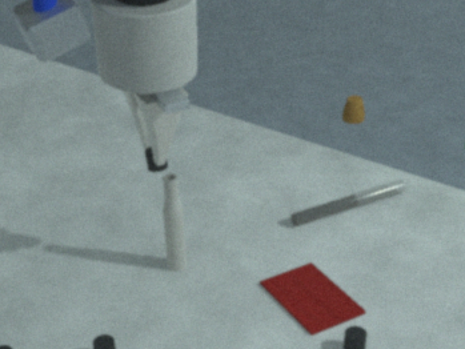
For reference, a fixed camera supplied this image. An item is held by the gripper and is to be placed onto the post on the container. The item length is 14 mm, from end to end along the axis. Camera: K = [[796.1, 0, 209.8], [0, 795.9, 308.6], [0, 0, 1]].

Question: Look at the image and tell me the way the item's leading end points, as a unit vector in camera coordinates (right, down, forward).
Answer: [0.14, 0.84, 0.53]
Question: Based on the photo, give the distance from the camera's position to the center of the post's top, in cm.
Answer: 57.6 cm
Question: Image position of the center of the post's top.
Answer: (169, 177)
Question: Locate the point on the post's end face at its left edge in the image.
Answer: (162, 177)
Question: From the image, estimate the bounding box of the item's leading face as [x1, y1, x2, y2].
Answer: [148, 164, 168, 172]
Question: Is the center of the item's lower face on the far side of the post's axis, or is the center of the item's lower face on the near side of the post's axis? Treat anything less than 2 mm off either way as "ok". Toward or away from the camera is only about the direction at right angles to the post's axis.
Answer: far side
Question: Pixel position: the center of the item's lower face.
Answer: (158, 168)
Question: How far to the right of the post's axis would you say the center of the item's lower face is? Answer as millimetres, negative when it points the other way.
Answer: -7.8
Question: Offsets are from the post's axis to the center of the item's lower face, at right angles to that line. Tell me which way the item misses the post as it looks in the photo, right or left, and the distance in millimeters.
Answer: Left, 7.8 millimeters
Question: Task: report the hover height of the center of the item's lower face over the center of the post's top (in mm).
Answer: 4.3
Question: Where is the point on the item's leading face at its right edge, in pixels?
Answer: (168, 166)
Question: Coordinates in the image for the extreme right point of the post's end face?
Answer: (177, 176)
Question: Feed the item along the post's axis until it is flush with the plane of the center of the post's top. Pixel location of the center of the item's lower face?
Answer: (158, 173)
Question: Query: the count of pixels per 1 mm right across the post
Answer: 1.4
